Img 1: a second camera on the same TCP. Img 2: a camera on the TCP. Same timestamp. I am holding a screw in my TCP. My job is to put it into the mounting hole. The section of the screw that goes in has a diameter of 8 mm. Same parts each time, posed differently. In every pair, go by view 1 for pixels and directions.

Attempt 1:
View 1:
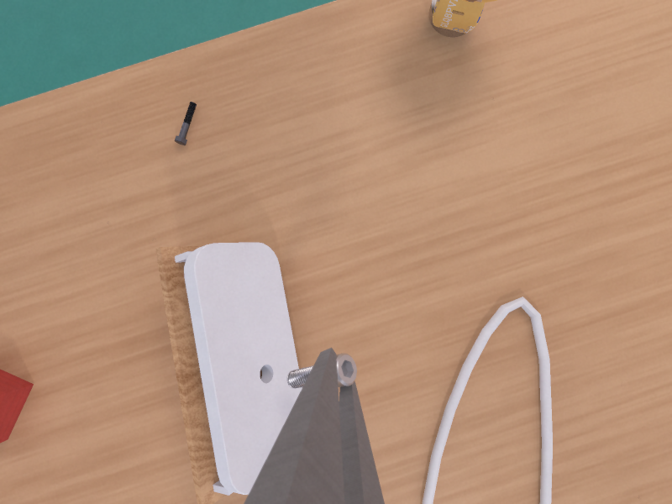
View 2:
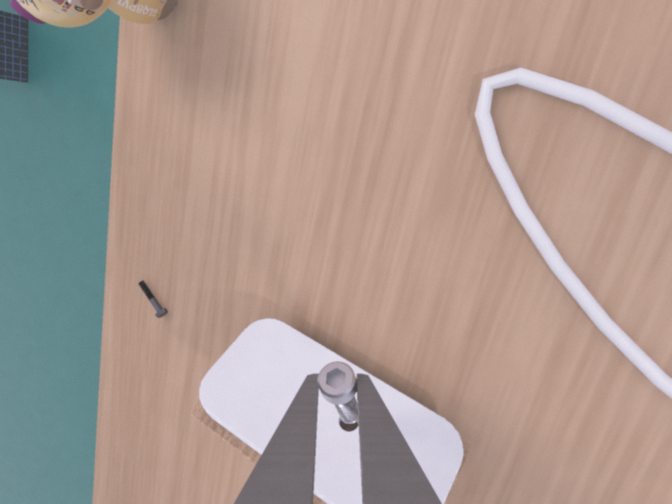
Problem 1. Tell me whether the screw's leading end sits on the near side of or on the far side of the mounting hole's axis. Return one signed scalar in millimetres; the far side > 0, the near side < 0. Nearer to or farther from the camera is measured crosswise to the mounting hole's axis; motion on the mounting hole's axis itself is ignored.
-2

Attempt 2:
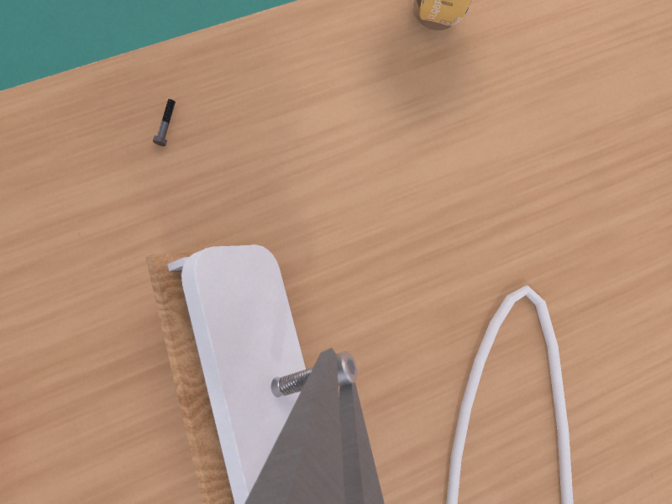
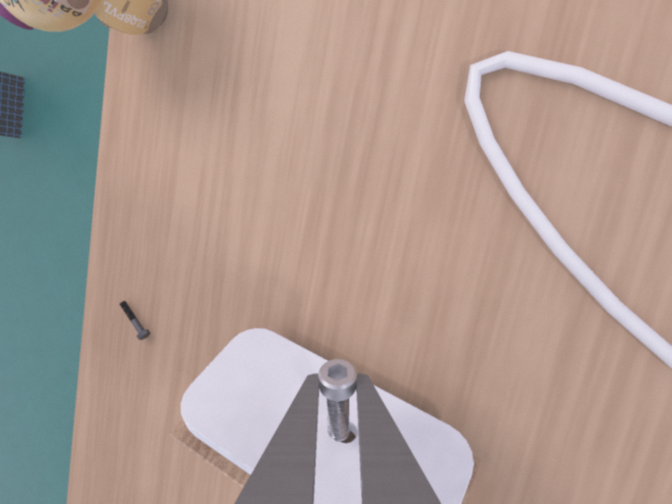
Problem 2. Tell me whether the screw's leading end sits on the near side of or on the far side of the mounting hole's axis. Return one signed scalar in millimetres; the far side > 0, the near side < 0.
-4

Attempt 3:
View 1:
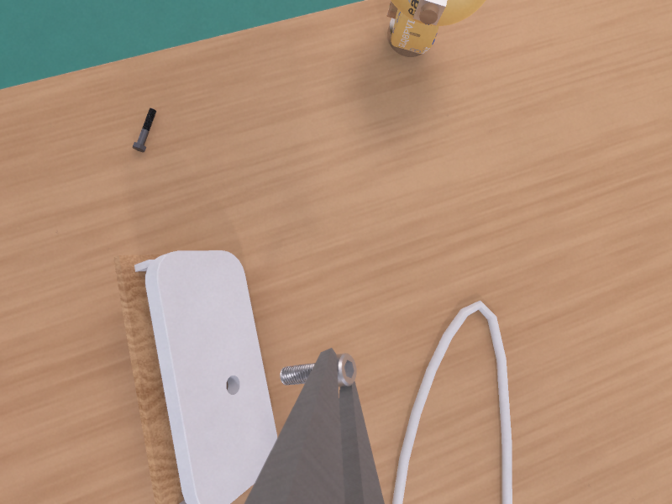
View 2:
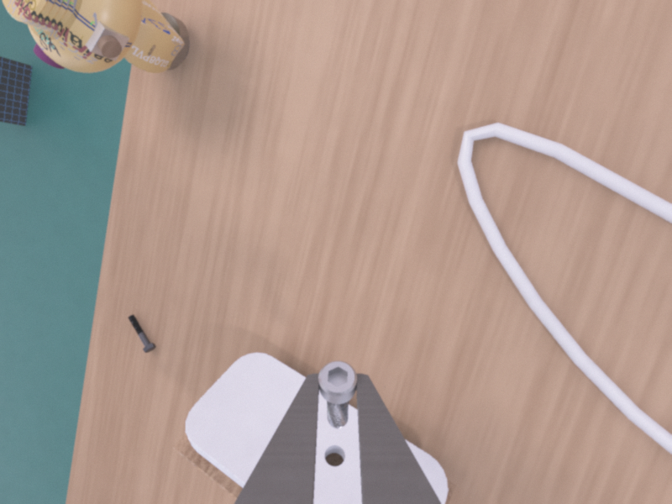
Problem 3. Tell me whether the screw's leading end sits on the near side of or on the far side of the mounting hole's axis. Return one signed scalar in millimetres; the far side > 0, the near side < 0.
2

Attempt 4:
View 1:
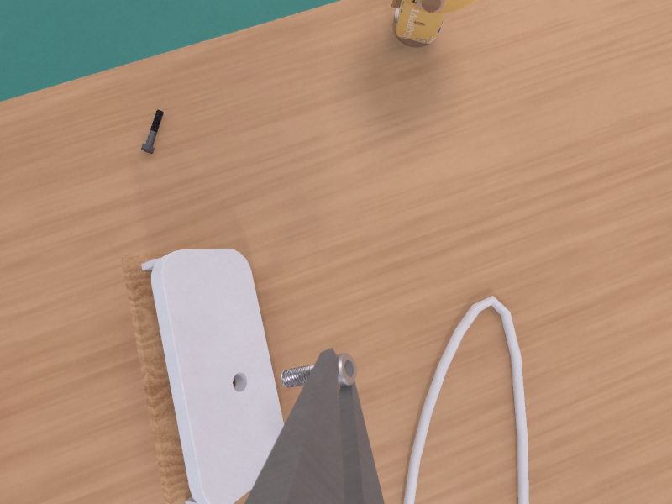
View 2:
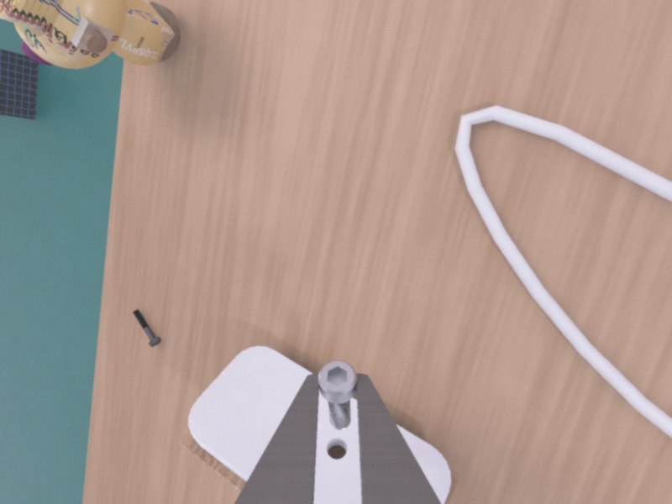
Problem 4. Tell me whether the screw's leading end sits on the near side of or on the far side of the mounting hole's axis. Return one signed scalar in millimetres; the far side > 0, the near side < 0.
1

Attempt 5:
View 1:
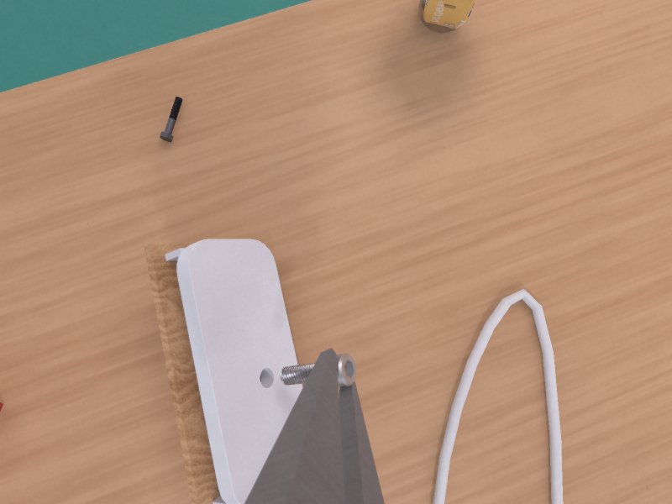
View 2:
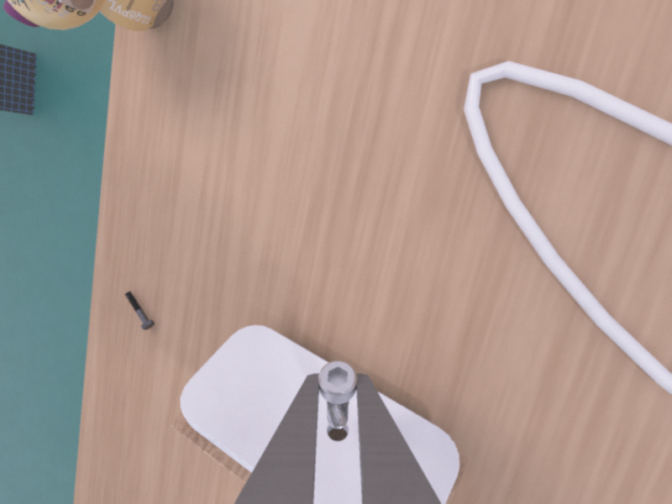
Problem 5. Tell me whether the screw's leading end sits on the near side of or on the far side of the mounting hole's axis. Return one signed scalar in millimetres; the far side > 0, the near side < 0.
0
